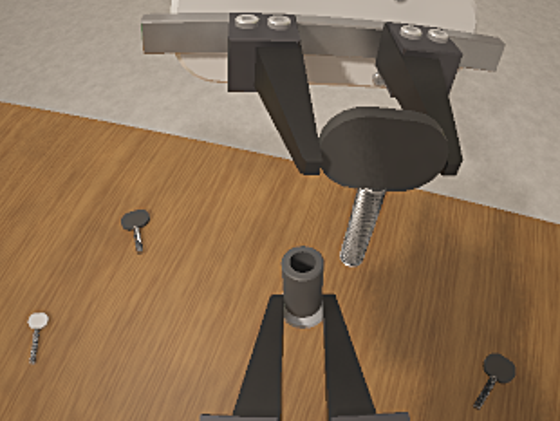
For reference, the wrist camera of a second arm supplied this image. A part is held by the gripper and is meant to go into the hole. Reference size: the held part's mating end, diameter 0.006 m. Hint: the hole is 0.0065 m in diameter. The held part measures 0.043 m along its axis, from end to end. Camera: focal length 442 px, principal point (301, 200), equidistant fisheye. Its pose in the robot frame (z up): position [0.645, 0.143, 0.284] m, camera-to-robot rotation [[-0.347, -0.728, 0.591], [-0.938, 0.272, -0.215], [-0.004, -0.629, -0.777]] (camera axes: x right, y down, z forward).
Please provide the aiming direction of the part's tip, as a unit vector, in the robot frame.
[-0.05, 0.13, -0.99]
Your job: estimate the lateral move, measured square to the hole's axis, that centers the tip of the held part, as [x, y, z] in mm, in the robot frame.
[4.1, 11.1, 0.0]
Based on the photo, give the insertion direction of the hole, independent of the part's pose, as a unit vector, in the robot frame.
[-0.08, 0.03, -1.00]
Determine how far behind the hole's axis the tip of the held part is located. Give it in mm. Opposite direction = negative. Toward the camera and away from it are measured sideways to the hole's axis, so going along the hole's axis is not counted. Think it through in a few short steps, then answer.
Tip at (351, 257), hole at (302, 262)
Gap along the axis ≈ 1.6 mm
Pushed straight in, it lands at (350, 261)
Its miss has a component of 3.5 px away from the viewer
Scale that way ≈ 3.27 px/mm
Offset = 3.5 / 3.27 = 1.1 mm
So: 1.1
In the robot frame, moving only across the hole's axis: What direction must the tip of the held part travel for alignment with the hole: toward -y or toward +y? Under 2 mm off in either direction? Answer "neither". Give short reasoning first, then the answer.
Move to the right ≈ -11.8 mm, along [-0.43, -0.90, 0.01]
Move away from the viewer ≈ -1.1 mm, along [0.90, -0.43, -0.09]
y: -11.8 × -0.9 + -1.1 × -0.43 = 11.1 mm
So: +y
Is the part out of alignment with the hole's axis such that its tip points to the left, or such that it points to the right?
left
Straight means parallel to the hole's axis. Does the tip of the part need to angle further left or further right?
Further right
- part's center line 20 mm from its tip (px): (368, 200)
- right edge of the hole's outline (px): (315, 262)
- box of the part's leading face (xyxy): [339, 248, 362, 267]
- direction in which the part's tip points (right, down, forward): [-0.10, 0.69, 0.71]
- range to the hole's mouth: 10.9 cm
